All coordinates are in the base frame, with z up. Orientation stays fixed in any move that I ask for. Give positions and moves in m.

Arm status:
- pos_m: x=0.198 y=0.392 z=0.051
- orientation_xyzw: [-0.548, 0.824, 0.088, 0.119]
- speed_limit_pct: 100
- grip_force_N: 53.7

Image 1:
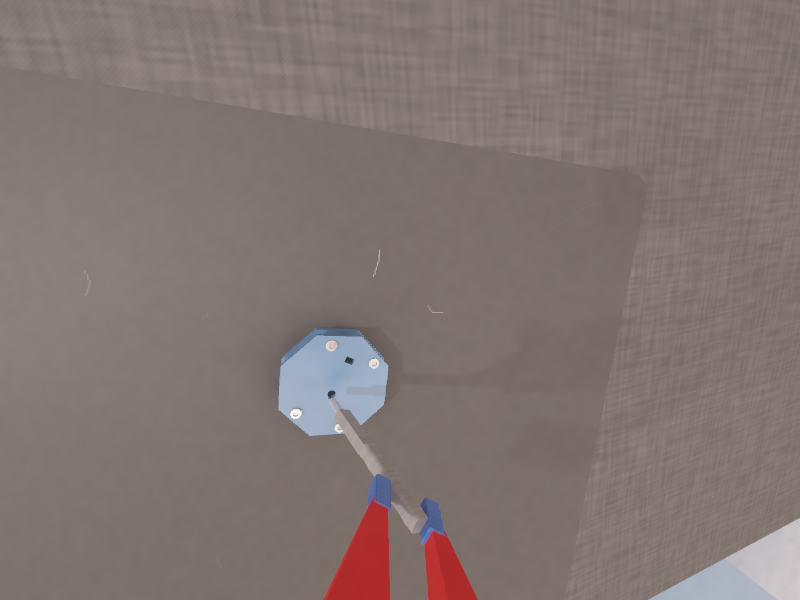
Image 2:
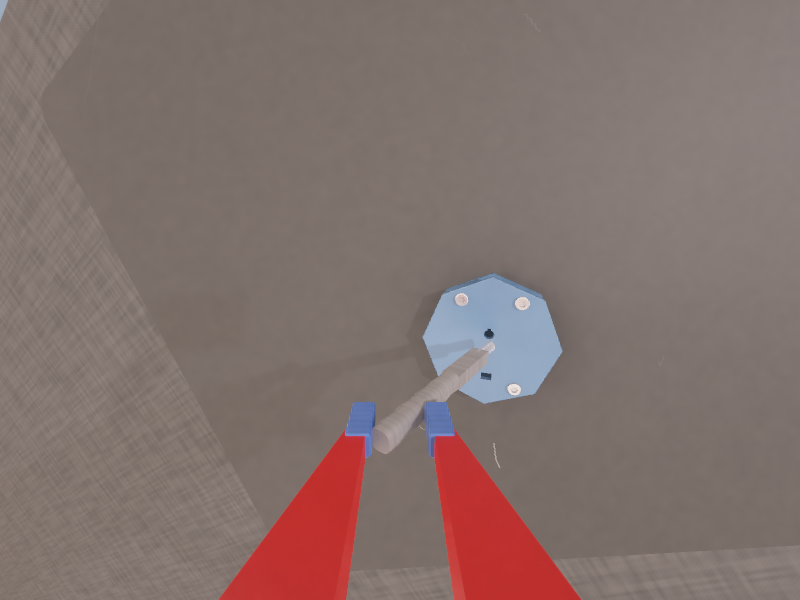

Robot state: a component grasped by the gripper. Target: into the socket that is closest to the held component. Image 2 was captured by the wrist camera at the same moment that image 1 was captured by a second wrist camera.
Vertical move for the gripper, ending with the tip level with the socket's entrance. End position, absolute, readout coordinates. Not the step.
x=0.198 y=0.392 z=0.040
